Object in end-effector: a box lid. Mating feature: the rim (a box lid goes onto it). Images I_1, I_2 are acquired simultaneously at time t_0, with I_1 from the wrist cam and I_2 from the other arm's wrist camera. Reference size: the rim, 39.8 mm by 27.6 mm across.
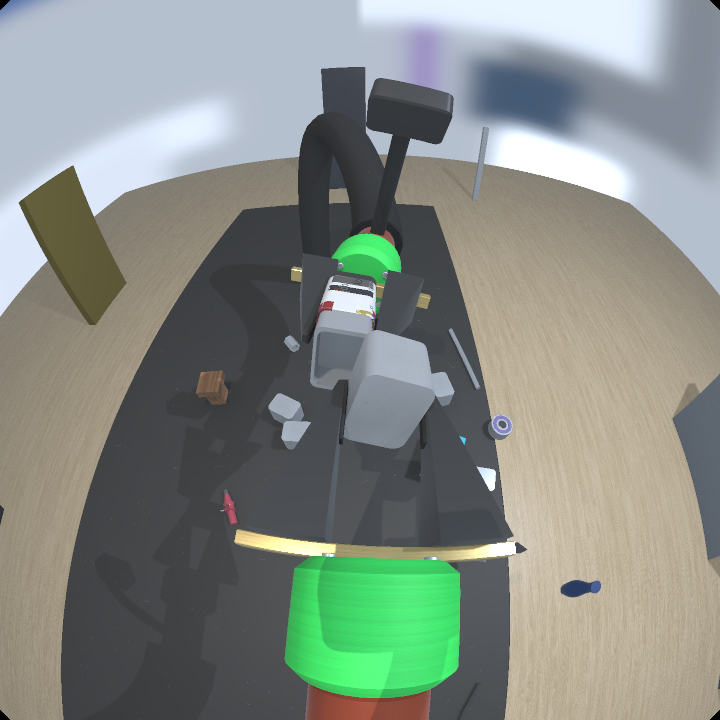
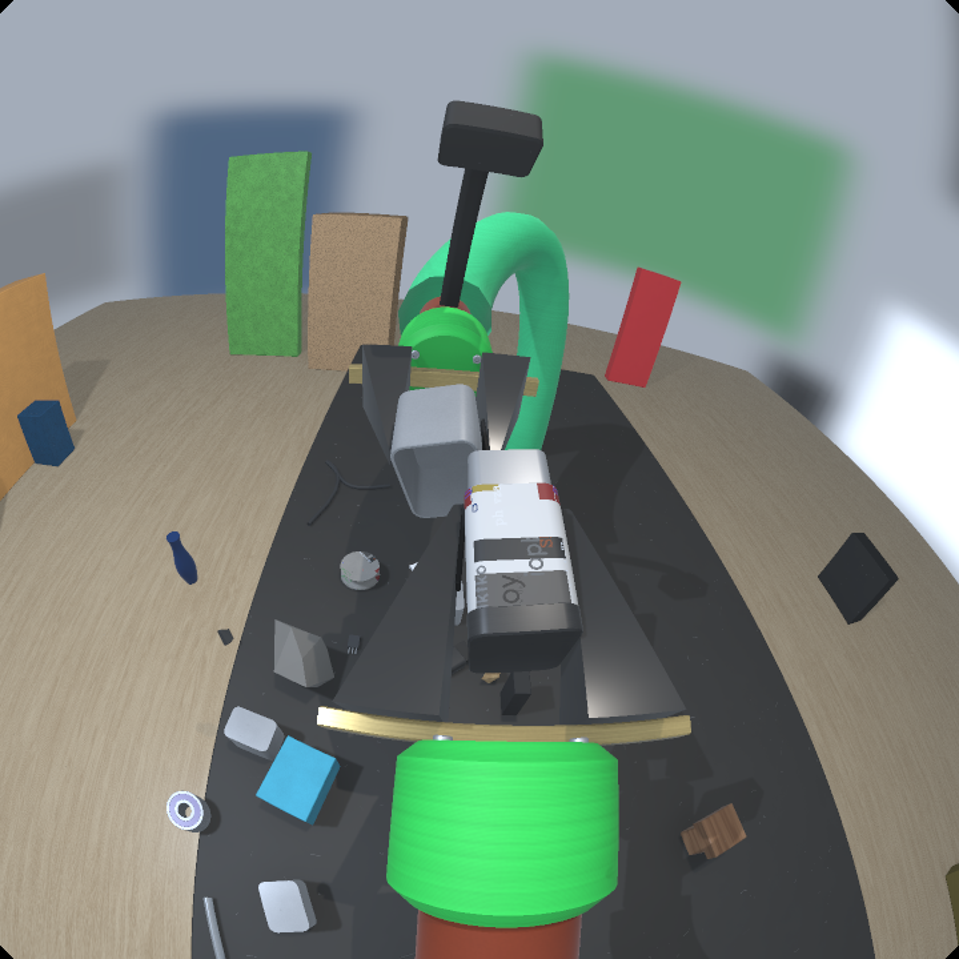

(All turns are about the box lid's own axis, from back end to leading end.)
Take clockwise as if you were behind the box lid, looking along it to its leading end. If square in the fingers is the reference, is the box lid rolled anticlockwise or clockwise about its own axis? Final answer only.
Clockwise
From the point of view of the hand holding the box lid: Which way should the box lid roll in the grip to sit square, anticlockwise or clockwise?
Anticlockwise
